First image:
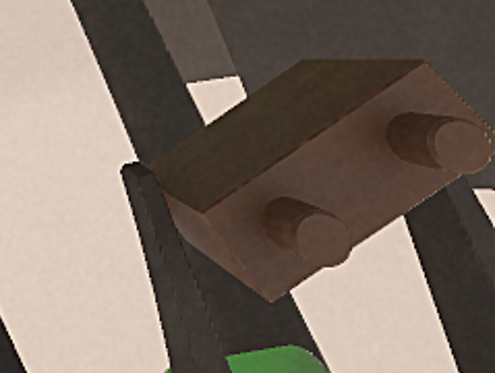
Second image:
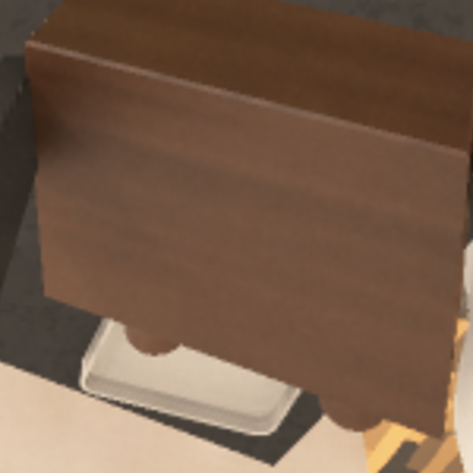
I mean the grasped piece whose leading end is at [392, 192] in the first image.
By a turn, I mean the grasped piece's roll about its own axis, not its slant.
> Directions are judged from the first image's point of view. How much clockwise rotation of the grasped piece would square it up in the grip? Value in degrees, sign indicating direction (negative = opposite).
18.6

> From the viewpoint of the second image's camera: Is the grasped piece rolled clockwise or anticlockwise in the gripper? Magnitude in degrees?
clockwise, 18.6°

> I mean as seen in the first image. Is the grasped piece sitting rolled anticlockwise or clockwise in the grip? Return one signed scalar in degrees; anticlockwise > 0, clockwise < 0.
18.6

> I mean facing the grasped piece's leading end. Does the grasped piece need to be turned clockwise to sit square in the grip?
yes
